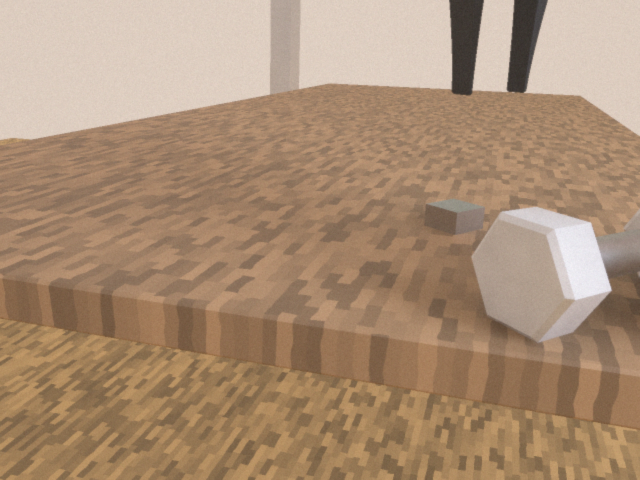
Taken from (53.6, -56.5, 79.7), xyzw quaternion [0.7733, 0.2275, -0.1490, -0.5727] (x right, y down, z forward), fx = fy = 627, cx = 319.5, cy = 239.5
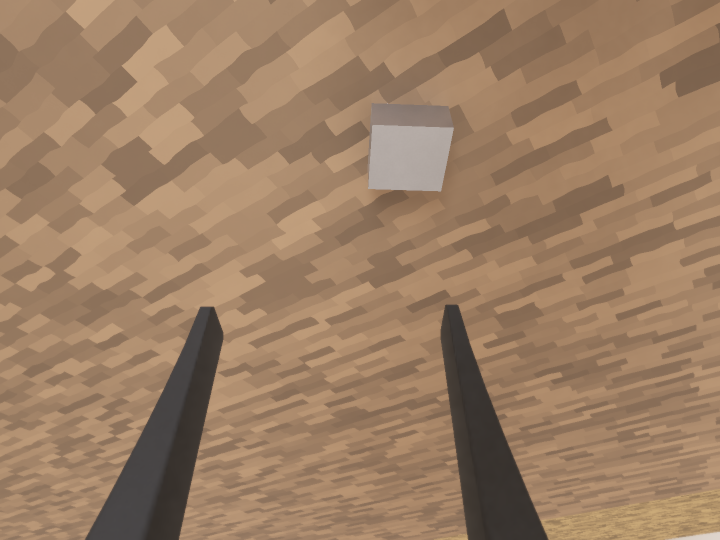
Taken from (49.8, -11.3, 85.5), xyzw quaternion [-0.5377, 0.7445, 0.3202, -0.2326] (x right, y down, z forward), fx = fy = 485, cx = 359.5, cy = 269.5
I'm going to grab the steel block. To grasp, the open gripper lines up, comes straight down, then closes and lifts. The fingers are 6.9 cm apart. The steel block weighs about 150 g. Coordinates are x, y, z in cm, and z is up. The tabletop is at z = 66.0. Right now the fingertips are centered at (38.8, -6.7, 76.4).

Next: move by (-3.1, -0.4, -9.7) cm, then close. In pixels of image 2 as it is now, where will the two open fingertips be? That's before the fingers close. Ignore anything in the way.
(297, 197) and (438, 196)

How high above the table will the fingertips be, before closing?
0.7 cm

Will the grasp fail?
Yes
